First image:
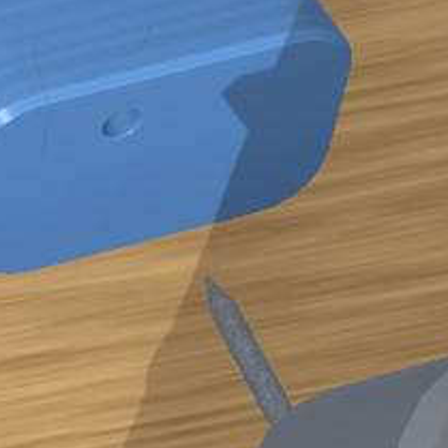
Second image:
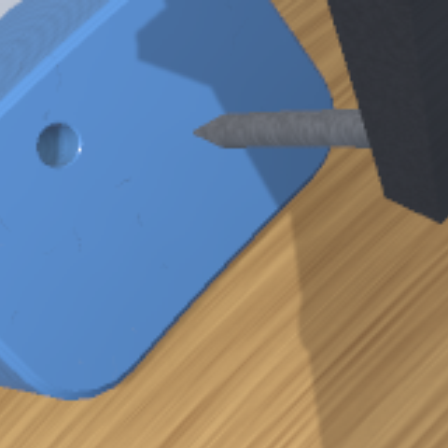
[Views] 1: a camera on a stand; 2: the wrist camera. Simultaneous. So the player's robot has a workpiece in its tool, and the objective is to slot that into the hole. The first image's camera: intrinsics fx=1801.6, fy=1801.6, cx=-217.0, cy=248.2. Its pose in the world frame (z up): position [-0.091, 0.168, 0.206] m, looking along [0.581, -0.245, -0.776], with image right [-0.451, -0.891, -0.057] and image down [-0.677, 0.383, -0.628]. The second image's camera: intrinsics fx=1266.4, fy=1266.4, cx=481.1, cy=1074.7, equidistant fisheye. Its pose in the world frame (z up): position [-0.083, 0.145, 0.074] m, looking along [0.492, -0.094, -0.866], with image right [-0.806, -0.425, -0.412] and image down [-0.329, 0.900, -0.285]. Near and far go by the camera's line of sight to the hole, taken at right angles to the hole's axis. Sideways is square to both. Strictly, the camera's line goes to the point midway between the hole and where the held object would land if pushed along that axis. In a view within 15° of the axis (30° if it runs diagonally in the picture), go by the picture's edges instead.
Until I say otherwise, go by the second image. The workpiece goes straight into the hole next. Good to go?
Yes. It's lined up and straight, so slide it straight in.
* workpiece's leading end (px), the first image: (206, 278)
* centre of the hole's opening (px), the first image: (121, 124)
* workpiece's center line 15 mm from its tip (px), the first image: (259, 375)
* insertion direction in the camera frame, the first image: [-0.27, -0.74, 0.62]
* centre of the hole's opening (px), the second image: (59, 145)
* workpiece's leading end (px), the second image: (195, 132)
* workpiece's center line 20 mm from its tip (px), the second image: (332, 128)
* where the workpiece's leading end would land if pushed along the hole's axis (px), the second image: (59, 145)
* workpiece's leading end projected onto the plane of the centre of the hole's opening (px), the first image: (121, 124)
